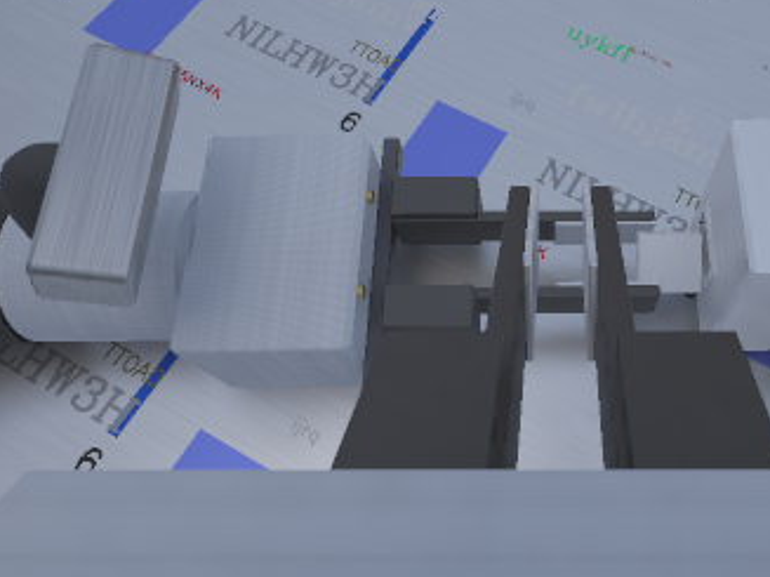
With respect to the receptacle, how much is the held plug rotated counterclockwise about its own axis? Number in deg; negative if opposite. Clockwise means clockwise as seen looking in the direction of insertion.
-33.1

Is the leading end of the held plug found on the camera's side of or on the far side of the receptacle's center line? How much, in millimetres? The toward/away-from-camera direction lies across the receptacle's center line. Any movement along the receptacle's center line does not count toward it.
Hard to tell from this view: somewhere between 4 mm to the far side and 20 mm to the far side. A closer look or another angle would help.

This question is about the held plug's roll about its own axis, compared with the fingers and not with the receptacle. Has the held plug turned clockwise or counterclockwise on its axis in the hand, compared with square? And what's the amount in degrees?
31.5 deg clockwise

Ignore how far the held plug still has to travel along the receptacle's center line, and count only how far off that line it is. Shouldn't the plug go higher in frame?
Yes

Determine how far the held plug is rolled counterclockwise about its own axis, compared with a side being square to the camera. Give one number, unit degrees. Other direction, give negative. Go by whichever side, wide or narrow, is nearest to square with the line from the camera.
-10.1
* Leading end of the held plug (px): (699, 261)
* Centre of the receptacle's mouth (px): (704, 244)
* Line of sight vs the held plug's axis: 78.5 deg
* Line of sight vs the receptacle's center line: 77.8 deg
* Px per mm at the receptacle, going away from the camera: 0.6

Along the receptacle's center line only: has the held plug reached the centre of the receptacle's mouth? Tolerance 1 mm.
Yes
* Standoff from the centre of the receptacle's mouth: 0 mm
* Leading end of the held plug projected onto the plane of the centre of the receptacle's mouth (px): (700, 261)
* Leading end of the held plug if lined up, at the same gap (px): (703, 244)
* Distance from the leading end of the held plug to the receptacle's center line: 9 mm
